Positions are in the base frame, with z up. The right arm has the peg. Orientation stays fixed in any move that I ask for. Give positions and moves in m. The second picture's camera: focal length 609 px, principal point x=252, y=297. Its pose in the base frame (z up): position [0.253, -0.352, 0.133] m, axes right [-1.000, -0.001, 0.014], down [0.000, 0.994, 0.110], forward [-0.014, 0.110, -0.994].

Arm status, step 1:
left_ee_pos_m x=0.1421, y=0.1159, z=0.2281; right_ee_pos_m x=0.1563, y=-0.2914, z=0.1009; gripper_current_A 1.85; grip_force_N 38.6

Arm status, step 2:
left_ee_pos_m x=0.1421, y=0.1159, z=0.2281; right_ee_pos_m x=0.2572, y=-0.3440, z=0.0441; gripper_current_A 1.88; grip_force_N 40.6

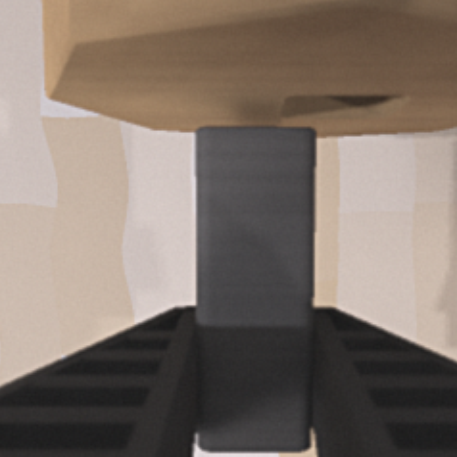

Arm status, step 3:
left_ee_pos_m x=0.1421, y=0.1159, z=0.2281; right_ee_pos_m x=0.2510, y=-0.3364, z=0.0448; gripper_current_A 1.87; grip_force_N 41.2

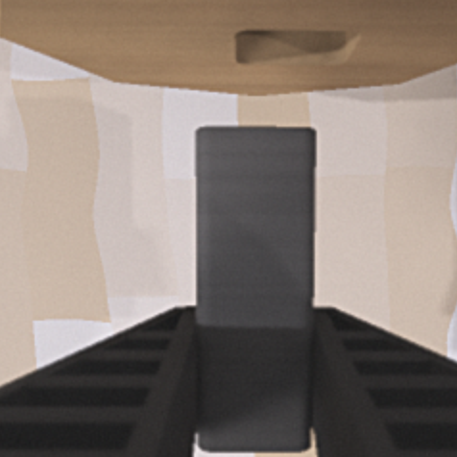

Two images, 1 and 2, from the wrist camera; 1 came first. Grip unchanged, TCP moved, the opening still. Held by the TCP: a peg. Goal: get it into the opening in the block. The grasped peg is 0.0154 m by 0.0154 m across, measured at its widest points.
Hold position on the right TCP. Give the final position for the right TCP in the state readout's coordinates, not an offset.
x=0.2510, y=-0.3364, z=0.0448
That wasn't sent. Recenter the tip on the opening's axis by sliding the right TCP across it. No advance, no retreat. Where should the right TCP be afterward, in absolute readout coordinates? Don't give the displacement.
x=0.2459, y=-0.3364, z=0.0454
